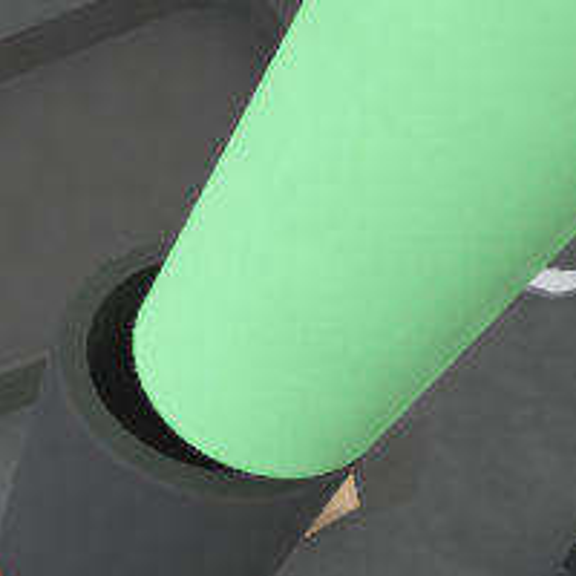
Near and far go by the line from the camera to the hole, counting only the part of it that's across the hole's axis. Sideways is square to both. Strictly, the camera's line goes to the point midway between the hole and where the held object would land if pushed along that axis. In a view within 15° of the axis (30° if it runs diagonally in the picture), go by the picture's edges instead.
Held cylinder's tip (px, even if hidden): (257, 370)
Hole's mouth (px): (220, 359)
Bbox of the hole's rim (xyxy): [86, 257, 356, 472]
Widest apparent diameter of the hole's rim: 274 px
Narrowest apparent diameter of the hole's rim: 209 px
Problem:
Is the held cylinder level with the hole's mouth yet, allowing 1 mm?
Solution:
Yes
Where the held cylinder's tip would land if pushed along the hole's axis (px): (252, 379)
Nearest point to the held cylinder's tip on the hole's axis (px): (224, 351)
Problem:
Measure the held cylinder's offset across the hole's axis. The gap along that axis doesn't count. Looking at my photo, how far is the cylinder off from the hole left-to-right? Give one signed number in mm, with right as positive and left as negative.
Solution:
+2.5 mm
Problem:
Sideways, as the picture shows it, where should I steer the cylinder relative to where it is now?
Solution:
Further left
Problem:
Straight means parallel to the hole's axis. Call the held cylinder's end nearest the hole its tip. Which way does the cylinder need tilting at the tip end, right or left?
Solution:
Right
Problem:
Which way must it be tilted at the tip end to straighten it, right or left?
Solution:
right
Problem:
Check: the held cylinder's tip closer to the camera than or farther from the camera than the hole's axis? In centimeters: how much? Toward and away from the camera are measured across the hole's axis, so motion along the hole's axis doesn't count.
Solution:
0.04 cm closer
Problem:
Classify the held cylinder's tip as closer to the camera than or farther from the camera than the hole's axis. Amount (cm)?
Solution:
0.04 cm closer
